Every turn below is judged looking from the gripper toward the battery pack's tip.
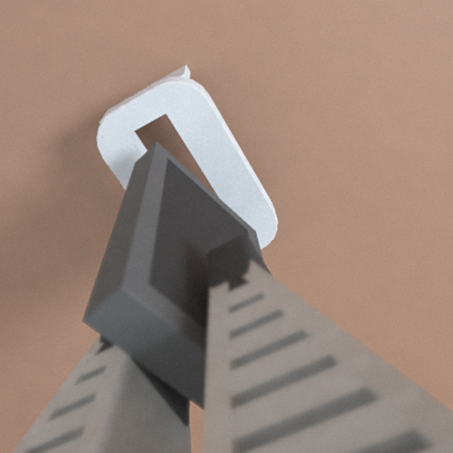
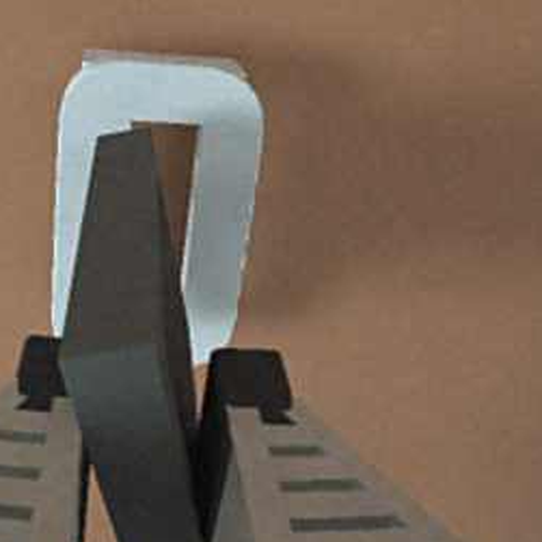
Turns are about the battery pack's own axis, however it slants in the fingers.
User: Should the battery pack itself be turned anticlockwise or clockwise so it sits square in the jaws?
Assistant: clockwise
